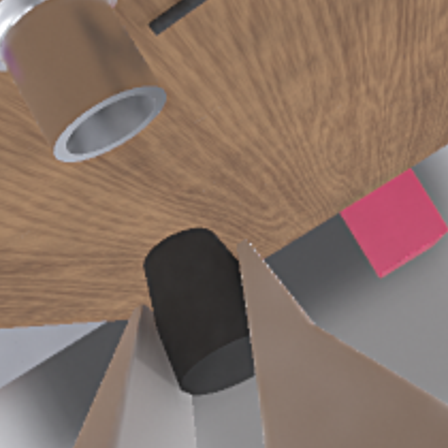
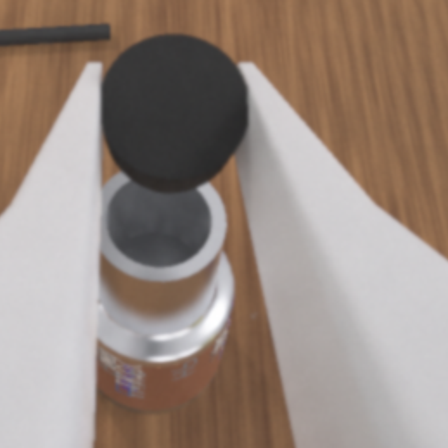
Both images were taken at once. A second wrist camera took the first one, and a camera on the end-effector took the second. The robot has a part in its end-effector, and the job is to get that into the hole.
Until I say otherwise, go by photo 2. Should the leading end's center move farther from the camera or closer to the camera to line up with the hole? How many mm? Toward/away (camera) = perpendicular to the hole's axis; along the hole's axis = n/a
farther, 4 mm

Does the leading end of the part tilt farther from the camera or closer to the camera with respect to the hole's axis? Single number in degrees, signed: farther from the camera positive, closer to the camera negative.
18.8

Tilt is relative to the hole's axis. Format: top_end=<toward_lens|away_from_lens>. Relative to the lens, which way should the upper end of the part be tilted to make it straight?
top_end=away_from_lens

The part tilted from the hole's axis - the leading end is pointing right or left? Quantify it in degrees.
left, 1.2°

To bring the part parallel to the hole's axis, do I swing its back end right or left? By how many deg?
left, 1.2°
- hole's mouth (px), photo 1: (110, 125)
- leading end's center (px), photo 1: (180, 253)
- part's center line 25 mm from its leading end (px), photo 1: (230, 353)
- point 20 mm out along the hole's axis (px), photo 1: (154, 198)
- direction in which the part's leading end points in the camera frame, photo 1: [-0.38, -0.80, 0.46]
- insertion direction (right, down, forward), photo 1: [-0.49, -0.85, 0.16]
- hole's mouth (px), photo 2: (158, 219)
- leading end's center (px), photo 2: (166, 148)
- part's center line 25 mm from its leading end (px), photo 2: (173, 109)
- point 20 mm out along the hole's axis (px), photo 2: (162, 169)
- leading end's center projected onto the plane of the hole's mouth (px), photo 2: (160, 236)
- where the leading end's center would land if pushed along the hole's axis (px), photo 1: (103, 122)

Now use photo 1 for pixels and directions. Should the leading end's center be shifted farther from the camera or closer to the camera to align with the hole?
farther

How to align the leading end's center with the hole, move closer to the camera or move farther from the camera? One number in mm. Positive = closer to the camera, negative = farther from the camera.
-4
